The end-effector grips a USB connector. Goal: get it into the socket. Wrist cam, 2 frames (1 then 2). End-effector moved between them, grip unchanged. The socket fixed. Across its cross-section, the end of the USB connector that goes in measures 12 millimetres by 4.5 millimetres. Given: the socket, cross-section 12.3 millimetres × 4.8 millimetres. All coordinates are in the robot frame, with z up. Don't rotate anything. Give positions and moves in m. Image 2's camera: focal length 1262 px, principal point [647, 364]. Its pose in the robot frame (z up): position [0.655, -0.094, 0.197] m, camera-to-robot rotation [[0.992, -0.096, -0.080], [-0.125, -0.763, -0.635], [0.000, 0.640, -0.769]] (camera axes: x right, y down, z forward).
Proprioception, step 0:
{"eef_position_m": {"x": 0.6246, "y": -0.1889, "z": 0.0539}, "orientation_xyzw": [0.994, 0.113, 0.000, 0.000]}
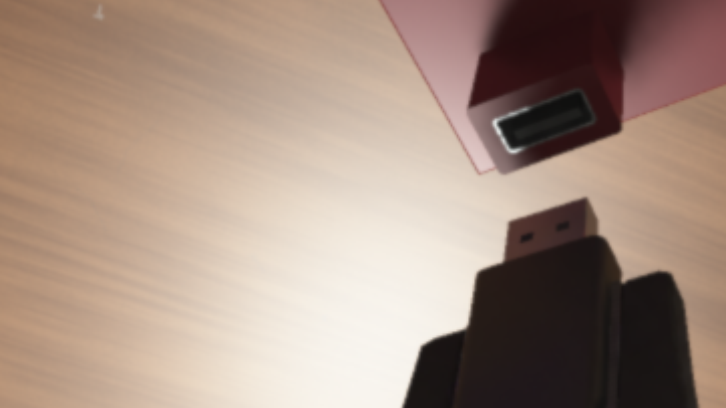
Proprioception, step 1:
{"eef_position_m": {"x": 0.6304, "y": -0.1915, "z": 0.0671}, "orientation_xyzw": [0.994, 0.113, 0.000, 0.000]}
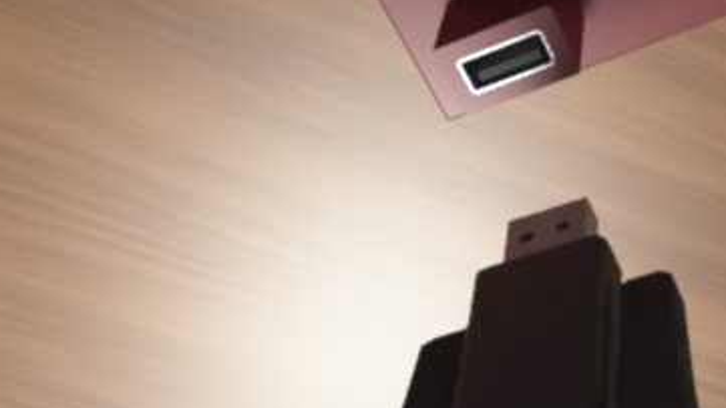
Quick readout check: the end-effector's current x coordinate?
0.6304
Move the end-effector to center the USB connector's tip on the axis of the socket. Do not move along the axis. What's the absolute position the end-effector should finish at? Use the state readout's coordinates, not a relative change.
{"x": 0.6261, "y": -0.1734, "z": 0.0671}
